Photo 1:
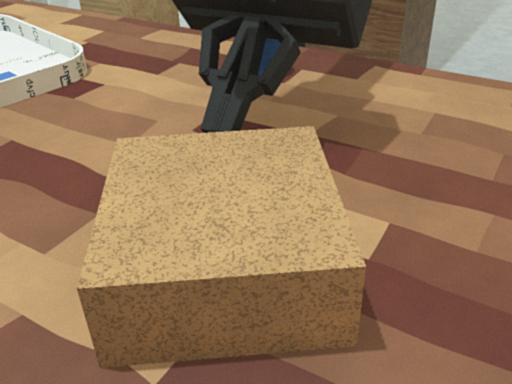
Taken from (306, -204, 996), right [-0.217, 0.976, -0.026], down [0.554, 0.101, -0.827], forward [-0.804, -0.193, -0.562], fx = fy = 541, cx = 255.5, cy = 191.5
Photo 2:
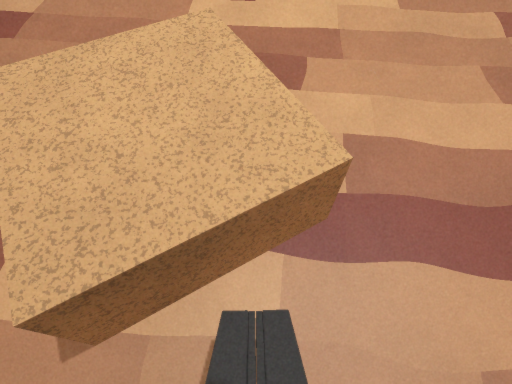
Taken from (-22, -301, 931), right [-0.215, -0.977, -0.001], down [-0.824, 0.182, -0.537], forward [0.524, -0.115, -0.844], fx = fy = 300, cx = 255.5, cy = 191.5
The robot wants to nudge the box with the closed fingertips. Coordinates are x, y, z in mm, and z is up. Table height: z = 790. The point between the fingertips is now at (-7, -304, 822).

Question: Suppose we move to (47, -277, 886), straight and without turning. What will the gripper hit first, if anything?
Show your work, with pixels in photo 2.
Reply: Path of the gripper's tip: (255, 327) to (92, 70)
Height above the table: 32 mm to 96 mm
Nothing is in the way.
Answer: Nothing
